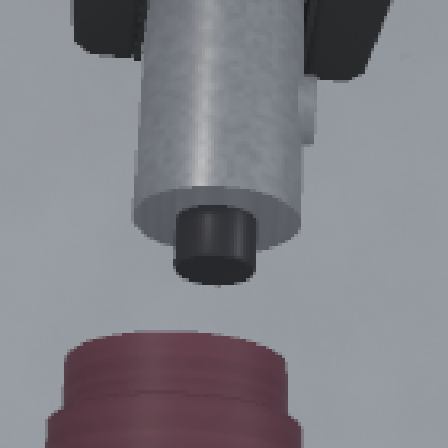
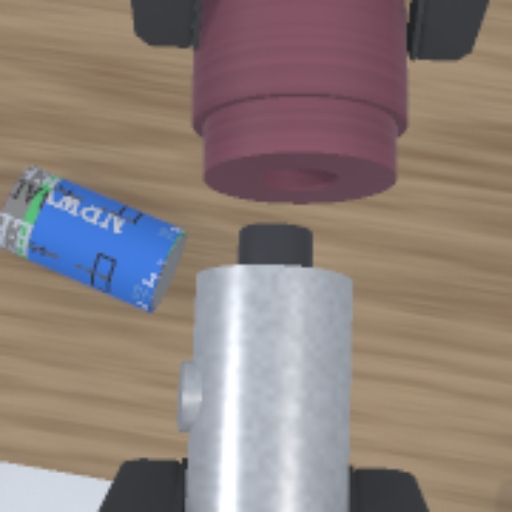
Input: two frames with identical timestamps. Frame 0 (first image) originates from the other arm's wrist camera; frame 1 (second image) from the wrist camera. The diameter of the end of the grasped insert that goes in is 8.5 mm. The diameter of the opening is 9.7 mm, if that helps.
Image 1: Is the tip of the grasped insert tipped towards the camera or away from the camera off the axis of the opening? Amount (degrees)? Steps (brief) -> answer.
Tip at [214, 270]
30 mm back along its center line: [224, 19]
If it were straight, that would be at [218, 13]
The difference has a component of 4.7 px away from the camera
At about 4.32 px/mm, that's 4.7 / 4.32 = 1.1 mm
Its back end leans asin(1.1 / 30) = 2° that way, so its tip points towards the camera
So: towards, 2°

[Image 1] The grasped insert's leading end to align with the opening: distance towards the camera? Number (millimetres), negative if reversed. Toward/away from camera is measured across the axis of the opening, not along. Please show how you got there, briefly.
Image 1: tip at [214, 270], opening at [175, 365]
Image 2: tip at [276, 230], opening at [299, 179]
Let g be the gap along the axis, d the offset away from image 1's camera, and s the offset to the right in image 1
s ≈ 3.8 mm
In image 1 it looks 9.7 mm out along the axis: 0.96 g - 0.29 d = 9.7
In image 2 it looks 5.8 mm out along the axis: 0.96 g + 0.26 d - 0.04 s = 5.8
Solving: g = 8.0 mm, d = -6.8 mm
So: -6.8

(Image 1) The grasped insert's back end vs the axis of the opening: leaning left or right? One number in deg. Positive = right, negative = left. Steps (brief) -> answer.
Tip at [214, 270]
30 mm back along its center line: [224, 19]
If it were straight, that would be at [218, 13]
The difference has a component of 6.9 px right
At about 9.06 px/mm, that's 6.9 / 9.06 = 0.8 mm
Its back end leans asin(0.8 / 30) = 2° that way, so its tip points left
So: 2
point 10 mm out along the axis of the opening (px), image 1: [177, 275]
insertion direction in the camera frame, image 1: [-0.03, 0.90, -0.44]
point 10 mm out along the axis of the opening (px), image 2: [299, 261]
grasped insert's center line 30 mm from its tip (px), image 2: [266, 503]
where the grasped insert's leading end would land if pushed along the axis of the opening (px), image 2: [276, 162]
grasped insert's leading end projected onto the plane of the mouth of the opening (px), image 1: [213, 346]
